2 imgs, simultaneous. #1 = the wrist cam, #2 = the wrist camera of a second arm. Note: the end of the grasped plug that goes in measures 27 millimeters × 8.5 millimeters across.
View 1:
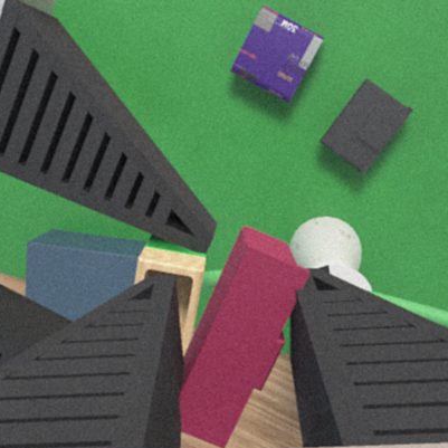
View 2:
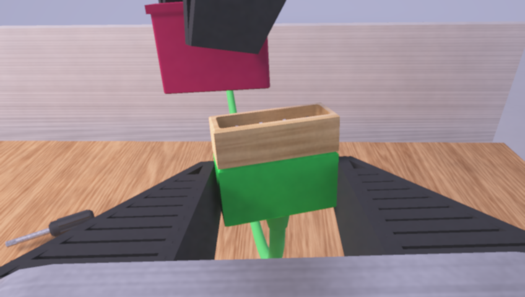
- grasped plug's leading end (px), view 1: [233, 306]
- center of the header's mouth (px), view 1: [157, 344]
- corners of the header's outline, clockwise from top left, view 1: [145, 268], [194, 276], [169, 415], [123, 407]
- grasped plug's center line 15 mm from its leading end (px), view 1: [235, 336]
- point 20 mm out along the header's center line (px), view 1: [144, 391]
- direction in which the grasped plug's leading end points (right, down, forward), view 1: [0.04, -0.24, 0.97]
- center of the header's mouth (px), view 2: [272, 115]
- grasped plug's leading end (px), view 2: [218, 87]
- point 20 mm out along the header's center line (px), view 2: [268, 30]
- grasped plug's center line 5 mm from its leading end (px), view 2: [216, 68]
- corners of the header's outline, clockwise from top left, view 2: [215, 117], [318, 104], [331, 113], [219, 128]
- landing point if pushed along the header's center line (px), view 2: [220, 107]
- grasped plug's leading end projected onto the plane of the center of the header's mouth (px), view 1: [233, 296]
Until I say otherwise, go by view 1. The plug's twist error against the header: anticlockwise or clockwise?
The twist error is clockwise.
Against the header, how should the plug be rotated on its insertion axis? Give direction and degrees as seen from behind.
Anticlockwise 13°
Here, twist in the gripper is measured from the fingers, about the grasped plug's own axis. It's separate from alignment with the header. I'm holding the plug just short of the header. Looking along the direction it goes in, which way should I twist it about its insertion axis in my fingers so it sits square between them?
Counterclockwise
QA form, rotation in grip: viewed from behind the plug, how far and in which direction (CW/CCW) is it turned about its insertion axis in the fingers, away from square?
27° CW
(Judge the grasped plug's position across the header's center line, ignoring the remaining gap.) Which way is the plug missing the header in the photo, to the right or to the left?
It's missing it to the right.
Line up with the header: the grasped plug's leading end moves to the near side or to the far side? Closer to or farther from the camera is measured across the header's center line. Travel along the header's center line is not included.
far side
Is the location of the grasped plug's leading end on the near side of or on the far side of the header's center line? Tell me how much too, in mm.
10.7 mm to the near side
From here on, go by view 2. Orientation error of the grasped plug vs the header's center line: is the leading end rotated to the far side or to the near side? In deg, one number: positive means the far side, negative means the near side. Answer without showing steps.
0
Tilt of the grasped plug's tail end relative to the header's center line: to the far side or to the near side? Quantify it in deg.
0 degrees
